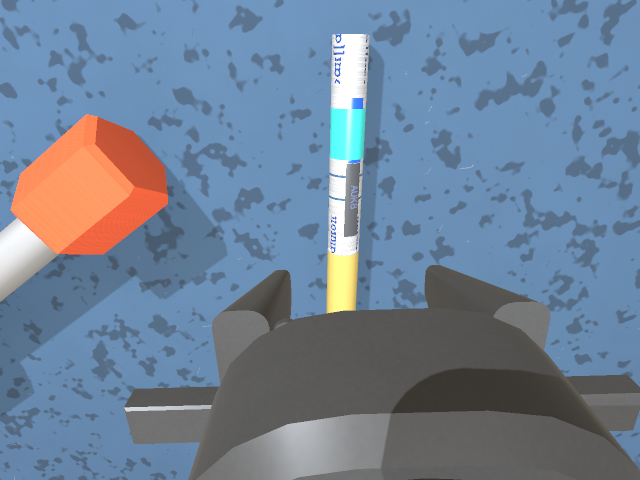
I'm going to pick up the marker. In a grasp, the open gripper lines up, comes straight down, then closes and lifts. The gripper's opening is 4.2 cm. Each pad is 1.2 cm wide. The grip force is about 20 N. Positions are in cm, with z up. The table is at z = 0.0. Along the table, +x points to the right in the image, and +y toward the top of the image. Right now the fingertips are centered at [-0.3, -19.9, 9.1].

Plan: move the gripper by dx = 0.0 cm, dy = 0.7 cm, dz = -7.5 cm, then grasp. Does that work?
No

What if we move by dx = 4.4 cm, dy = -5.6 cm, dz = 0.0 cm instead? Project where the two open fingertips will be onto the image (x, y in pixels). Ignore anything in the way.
[416, 421] and [532, 417]

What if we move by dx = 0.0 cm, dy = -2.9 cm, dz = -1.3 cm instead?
[295, 337] and [409, 334]

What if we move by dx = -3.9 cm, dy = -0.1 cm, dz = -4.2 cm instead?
[202, 239] and [305, 235]

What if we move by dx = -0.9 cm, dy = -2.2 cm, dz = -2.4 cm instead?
[273, 305] and [381, 302]

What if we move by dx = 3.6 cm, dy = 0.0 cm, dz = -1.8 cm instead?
[396, 260] and [515, 256]

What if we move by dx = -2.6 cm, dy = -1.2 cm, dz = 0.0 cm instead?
[213, 318] and [342, 314]

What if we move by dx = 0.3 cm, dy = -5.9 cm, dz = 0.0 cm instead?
[303, 426] and [417, 423]

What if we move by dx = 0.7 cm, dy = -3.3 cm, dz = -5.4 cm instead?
[314, 291] and [405, 288]
